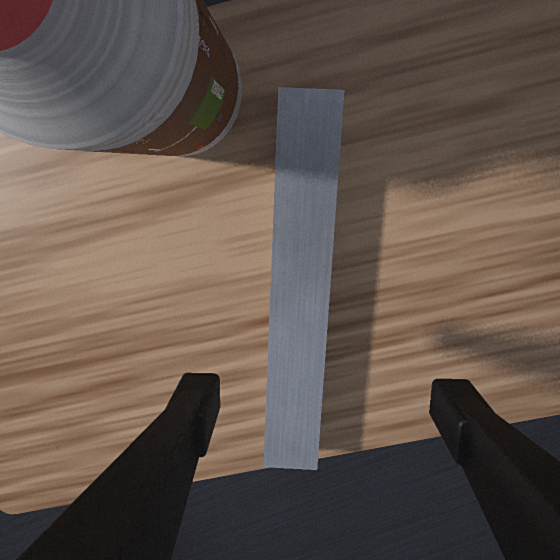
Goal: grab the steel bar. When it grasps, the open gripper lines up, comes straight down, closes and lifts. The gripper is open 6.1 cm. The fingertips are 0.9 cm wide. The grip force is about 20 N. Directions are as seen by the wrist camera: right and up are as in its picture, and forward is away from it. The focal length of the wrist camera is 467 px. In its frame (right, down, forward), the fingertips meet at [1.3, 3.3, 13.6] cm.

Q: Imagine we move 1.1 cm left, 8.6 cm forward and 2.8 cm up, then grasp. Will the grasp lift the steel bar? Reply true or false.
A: true

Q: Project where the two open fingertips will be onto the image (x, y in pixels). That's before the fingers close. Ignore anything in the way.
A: [219, 290] and [347, 293]

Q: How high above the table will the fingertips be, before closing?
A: 0.7 cm

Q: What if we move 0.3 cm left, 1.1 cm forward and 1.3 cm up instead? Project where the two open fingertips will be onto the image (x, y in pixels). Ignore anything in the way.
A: [216, 342] and [409, 346]

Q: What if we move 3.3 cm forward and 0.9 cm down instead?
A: [232, 395] and [400, 399]

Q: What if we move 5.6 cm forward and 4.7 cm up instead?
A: [237, 245] and [386, 247]

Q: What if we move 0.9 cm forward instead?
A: [224, 384] and [420, 389]
